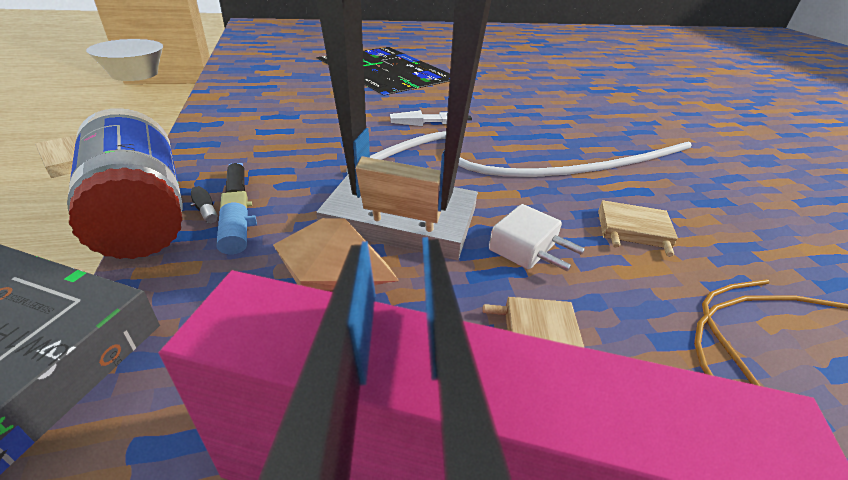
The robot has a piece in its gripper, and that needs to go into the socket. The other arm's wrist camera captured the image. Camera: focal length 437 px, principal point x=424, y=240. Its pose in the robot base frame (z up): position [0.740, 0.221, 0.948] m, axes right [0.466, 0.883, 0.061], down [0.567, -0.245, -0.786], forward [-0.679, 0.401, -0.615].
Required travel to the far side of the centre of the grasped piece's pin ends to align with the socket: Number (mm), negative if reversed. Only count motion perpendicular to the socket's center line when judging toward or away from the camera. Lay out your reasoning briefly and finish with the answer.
Leading end at x=403, y=224, socket at x=397, y=219
Gap along the axis ≈ 2.1 mm
Pushed straight in, it lands at x=403, y=227
Its miss has a component of 7.9 px to the near side
Scale that way ≈ 1.02 px/mm
Offset = 7.9 / 1.02 = 7.7 mm
Answer: +7.7

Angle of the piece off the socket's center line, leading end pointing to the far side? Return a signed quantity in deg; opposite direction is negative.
+16

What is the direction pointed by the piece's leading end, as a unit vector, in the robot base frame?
[-0.21, 0.19, -0.96]

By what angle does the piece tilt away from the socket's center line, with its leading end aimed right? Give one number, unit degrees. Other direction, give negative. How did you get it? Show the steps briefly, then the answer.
Leading end at x=403, y=224
30 mm back along its center line: x=400, y=188
If it were straight, that would be at x=405, y=178
The difference has a component of 4.5 px left
At about 1.94 px/mm, that's 4.5 / 1.94 = 2.3 mm
Its top leans asin(2.3 / 30) = 4° that way, so its leading end points right
Answer: +4

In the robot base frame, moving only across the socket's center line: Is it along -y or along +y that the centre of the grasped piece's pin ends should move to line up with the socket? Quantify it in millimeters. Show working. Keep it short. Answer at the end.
Move right ≈ -3.5 mm, along [0.45, 0.89, 0.00]
Move to the far side ≈ 7.8 mm, along [-0.89, 0.45, 0.00]
y: -3.5 × 0.89 + 7.8 × 0.45 = 0.4 mm
Answer: 0.4 mm +y

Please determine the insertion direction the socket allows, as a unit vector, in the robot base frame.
[0.00, 0.00, -1.00]

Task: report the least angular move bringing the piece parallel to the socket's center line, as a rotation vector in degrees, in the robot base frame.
[-11, -12, 0]

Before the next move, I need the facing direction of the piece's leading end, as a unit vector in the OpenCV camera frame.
[0.01, 0.59, 0.81]

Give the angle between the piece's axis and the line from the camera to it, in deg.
38

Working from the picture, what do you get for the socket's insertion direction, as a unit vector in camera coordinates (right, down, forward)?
[-0.06, 0.79, 0.62]

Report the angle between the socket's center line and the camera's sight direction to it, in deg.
55

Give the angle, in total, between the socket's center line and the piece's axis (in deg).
16
